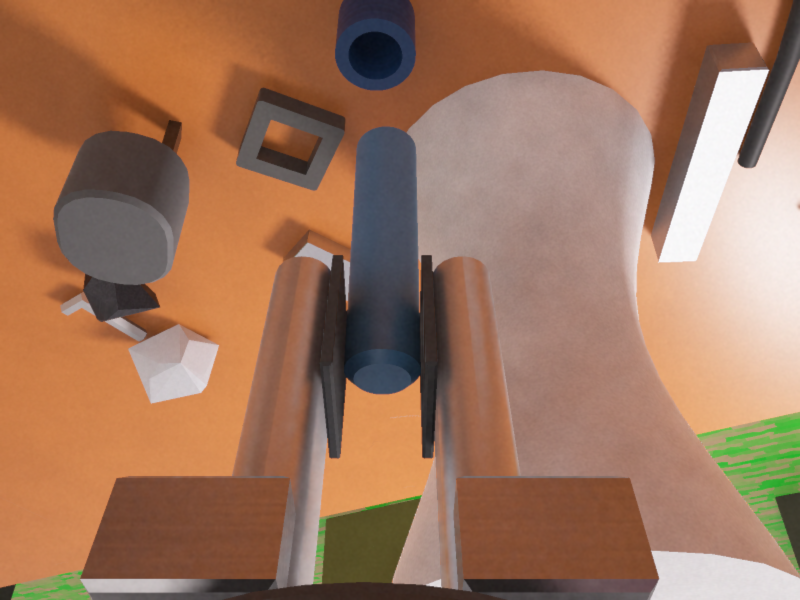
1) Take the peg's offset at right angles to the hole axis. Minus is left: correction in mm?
-3.5 mm

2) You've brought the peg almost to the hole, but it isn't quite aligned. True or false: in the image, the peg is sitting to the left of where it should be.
False

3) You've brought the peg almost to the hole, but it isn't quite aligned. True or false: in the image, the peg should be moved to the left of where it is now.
True
